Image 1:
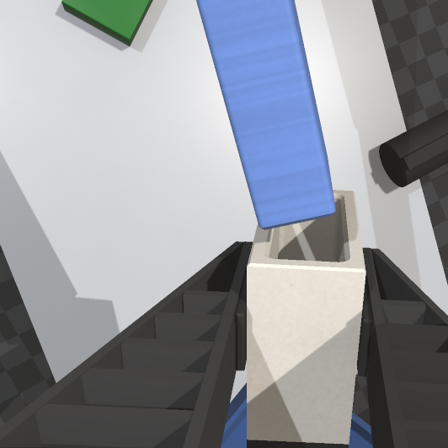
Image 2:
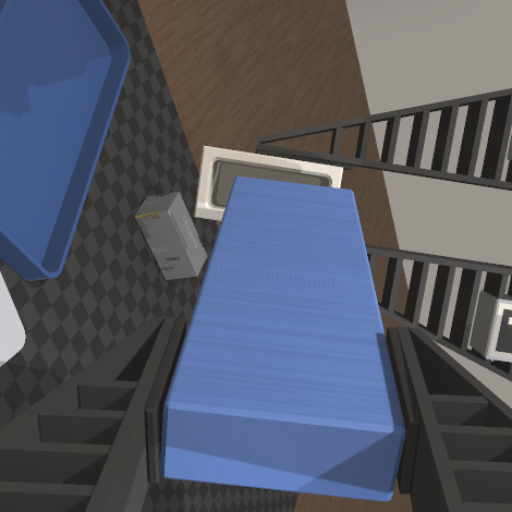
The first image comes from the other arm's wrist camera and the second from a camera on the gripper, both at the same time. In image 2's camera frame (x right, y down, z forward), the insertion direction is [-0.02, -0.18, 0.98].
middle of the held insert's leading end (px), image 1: [298, 190]
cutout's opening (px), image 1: [309, 221]
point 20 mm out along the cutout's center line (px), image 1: [314, 110]
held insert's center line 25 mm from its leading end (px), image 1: [261, 34]
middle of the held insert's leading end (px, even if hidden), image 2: [291, 204]
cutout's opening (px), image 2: [268, 192]
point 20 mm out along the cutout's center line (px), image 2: [268, 193]
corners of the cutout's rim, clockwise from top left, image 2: [213, 159], [330, 177], [322, 224], [206, 207]
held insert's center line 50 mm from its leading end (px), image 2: [288, 279]
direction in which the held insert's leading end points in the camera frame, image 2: [0.02, -0.43, 0.90]
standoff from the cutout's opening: 8 mm
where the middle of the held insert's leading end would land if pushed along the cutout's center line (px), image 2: [290, 203]
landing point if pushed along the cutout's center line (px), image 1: [296, 234]

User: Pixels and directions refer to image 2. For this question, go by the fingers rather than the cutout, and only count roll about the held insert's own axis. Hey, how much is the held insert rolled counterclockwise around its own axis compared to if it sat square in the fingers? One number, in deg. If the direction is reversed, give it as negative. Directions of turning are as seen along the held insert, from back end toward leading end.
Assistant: -4.5

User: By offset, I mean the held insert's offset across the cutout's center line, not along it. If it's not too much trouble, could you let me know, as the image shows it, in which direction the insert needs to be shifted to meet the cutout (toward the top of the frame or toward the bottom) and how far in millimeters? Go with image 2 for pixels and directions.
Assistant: Toward the top of the frame, 3 mm

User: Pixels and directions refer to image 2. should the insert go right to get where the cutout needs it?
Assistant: no

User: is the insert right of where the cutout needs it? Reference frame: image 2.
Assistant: yes

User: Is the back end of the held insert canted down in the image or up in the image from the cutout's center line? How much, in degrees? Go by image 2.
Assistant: down, 14.9°

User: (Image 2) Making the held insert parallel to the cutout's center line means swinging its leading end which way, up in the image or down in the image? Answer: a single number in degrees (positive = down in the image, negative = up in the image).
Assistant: 14.9

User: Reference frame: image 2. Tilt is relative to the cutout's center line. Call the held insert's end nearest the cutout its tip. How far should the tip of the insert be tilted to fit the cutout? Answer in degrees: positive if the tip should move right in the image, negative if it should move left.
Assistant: -2.3°

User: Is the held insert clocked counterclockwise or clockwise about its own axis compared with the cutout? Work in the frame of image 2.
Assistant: counterclockwise

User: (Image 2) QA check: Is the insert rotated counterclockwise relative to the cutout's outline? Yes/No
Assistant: Yes
